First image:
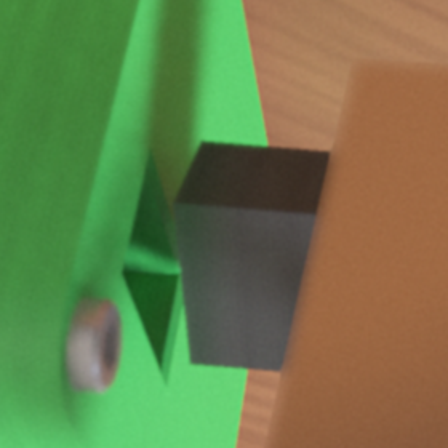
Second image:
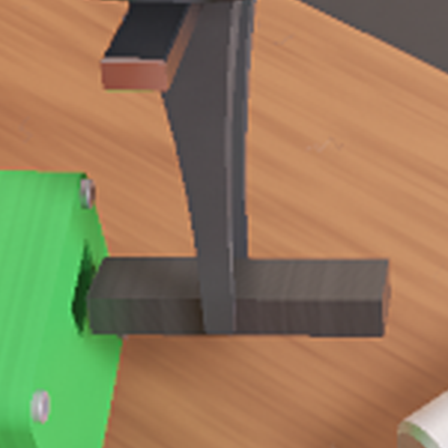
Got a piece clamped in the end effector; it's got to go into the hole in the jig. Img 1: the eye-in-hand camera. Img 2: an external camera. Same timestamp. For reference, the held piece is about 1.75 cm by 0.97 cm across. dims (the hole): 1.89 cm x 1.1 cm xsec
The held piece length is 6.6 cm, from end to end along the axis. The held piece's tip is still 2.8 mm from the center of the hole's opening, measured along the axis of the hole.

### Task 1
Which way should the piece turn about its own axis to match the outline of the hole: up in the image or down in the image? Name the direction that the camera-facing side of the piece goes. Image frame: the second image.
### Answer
Down
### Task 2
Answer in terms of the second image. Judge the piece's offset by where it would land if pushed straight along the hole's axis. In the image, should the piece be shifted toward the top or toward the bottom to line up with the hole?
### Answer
Toward the top
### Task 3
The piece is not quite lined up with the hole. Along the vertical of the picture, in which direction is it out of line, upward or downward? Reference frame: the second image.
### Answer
Downward
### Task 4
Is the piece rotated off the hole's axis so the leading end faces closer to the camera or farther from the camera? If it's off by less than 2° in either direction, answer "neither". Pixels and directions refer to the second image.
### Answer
neither
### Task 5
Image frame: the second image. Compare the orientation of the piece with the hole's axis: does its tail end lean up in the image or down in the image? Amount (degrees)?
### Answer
1° up
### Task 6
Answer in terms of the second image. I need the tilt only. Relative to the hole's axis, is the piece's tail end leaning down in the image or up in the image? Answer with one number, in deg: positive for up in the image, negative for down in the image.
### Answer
1
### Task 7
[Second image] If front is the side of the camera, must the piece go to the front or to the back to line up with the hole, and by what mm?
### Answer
To the front, 2 mm.
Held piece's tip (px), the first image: (195, 253)
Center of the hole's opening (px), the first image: (158, 272)
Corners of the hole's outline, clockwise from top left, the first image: (150, 157), (186, 274), (166, 378), (124, 271)
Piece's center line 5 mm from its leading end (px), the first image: (252, 258)
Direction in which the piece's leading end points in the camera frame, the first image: [-1.00, -0.08, -0.02]
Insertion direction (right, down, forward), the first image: [-1.00, -0.05, -0.04]
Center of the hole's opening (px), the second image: (83, 288)
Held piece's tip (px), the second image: (97, 295)
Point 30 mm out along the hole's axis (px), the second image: (216, 292)
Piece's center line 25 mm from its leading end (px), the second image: (206, 296)
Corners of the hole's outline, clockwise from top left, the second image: (86, 240), (94, 270), (80, 337), (71, 308)
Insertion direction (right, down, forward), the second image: [-1.00, -0.03, 0.04]
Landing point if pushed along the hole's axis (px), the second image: (85, 294)
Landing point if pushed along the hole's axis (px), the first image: (163, 252)
